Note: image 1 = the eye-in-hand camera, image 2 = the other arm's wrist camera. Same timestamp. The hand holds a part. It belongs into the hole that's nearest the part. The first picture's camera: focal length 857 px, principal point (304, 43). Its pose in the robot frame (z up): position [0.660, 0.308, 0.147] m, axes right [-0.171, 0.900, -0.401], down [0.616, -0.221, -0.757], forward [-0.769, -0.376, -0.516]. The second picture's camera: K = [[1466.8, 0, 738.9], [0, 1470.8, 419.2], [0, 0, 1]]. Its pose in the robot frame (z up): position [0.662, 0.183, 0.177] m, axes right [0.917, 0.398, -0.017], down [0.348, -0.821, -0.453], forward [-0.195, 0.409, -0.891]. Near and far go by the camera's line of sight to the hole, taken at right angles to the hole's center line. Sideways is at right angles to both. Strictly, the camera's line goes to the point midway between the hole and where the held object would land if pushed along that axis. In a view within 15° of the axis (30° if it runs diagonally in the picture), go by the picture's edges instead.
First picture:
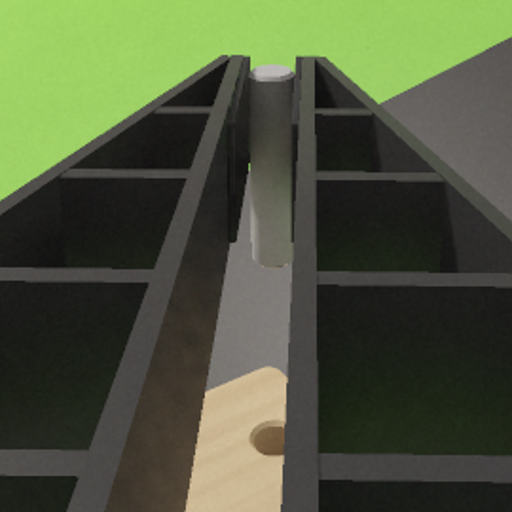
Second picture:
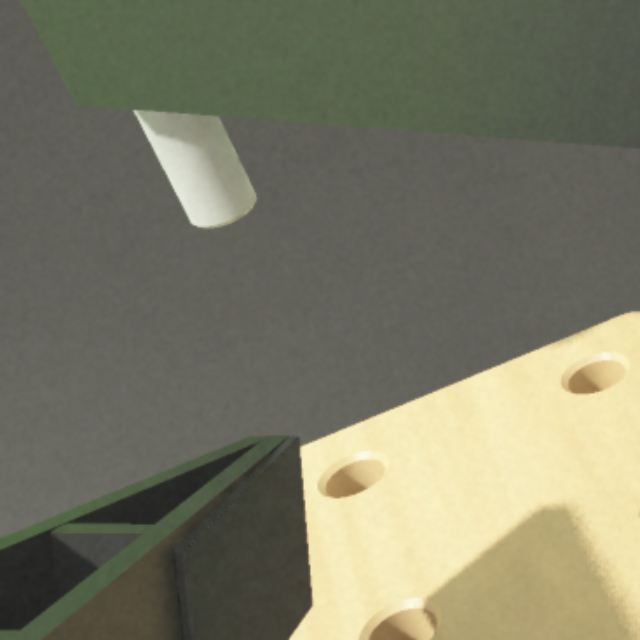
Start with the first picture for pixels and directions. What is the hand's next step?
It's lined up and straight, so slide it straight in.
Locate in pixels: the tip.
(274, 258)
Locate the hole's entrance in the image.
(274, 437)
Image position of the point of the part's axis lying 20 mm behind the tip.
(272, 145)
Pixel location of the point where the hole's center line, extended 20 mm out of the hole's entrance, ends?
(274, 340)
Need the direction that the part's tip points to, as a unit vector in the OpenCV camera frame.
[0.00, 0.96, 0.28]
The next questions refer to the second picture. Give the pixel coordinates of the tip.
(226, 213)
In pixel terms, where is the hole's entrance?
(353, 474)
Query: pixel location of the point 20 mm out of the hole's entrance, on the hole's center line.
(285, 335)
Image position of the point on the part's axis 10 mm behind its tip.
(183, 127)
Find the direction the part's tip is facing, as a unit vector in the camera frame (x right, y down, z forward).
[0.23, 0.78, 0.58]
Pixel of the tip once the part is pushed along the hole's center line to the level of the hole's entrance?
(353, 474)
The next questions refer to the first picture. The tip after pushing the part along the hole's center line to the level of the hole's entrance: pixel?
(274, 438)
